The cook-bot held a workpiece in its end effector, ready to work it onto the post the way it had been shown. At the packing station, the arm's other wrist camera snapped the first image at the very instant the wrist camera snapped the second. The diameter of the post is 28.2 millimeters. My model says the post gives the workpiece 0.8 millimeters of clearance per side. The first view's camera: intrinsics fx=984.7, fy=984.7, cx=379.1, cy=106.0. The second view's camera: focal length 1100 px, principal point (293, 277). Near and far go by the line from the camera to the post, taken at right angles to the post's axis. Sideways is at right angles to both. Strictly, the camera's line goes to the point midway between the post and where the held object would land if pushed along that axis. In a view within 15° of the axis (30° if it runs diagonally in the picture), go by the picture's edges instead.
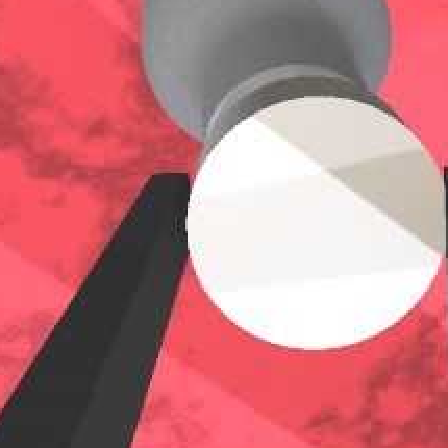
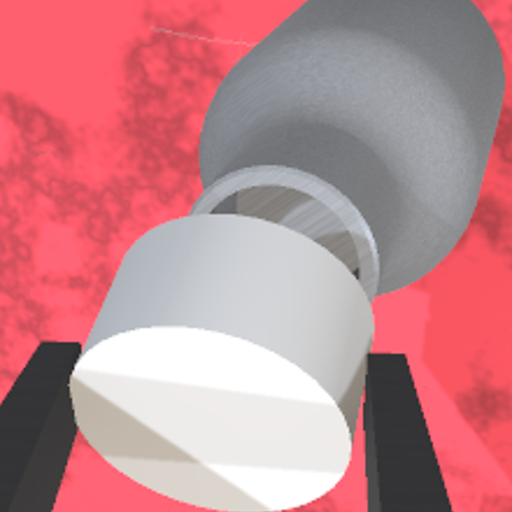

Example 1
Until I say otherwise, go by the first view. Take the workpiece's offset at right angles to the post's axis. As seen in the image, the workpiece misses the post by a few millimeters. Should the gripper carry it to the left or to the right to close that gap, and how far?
To the left, 0.8 mm
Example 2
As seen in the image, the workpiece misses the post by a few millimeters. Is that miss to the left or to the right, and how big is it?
To the right, 0.8 mm
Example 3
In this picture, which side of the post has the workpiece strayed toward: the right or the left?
It has strayed toward the right.
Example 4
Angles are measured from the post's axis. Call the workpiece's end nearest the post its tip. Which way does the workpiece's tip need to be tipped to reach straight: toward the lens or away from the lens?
Toward the lens, by 18°.
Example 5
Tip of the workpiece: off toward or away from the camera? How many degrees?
Away, 18°
